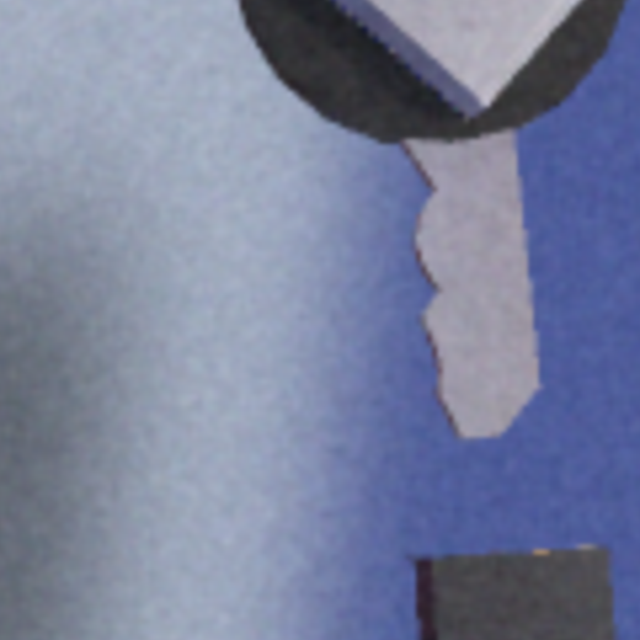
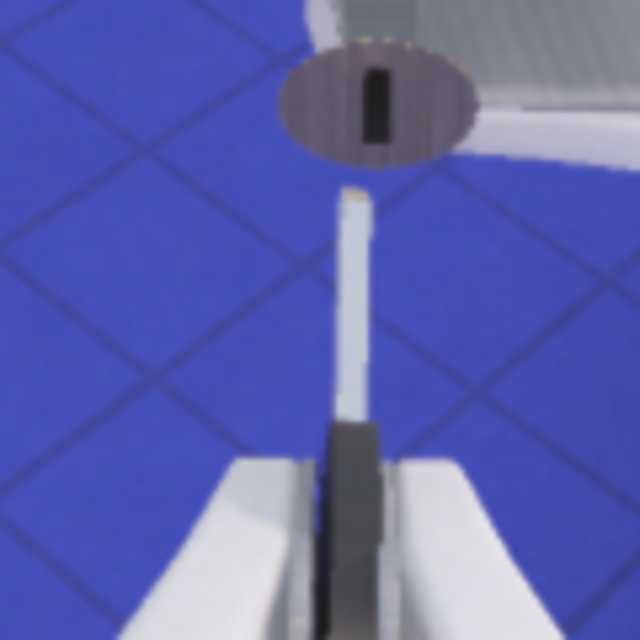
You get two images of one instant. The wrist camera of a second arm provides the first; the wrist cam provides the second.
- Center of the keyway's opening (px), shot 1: x=511, y=553
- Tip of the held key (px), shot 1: x=479, y=437
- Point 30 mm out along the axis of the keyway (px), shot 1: x=482, y=95
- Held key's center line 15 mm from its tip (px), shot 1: x=457, y=211
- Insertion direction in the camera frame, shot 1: [0.06, 0.98, -0.21]
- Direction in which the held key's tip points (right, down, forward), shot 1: [0.10, 0.97, -0.21]
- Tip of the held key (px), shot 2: x=352, y=200
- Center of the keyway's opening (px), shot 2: x=377, y=106
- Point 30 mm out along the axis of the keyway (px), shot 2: x=376, y=475
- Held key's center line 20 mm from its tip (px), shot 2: x=346, y=456
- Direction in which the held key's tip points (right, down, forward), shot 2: [0.05, -0.75, 0.66]
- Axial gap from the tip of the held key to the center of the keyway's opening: 8 mm
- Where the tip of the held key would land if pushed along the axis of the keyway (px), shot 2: x=354, y=117
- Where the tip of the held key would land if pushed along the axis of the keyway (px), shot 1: x=486, y=554
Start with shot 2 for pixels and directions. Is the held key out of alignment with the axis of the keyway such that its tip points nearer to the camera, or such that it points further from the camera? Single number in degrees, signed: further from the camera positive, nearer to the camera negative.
-2.1
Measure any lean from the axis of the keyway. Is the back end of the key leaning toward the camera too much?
No
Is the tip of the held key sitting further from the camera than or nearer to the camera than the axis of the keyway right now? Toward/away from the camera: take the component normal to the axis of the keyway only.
Further
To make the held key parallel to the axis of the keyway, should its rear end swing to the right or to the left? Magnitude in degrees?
0.7° right
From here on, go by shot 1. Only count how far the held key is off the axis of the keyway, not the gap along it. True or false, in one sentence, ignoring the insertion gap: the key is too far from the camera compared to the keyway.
True, it is too far from the camera.
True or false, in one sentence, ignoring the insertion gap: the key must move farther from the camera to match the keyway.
False, it must not move farther from the camera.
